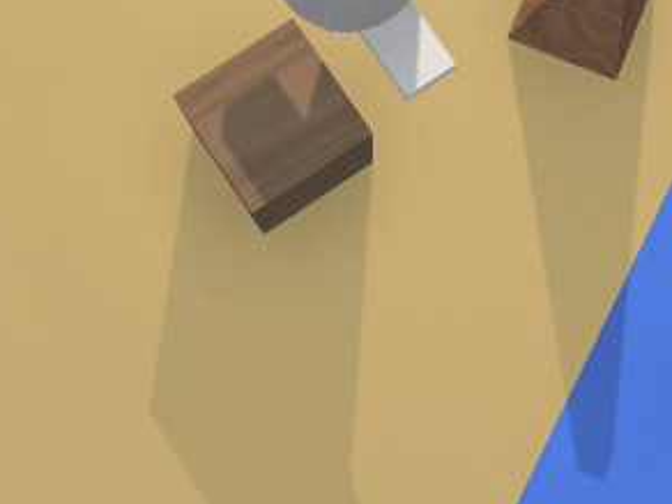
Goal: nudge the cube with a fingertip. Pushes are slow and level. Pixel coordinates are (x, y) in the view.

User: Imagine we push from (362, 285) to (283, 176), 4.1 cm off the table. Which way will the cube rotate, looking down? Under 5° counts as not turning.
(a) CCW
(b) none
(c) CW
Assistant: c

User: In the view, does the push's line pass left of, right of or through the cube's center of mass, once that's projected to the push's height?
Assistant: Left of it

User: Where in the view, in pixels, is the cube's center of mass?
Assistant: (277, 130)

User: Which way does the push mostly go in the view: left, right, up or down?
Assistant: up
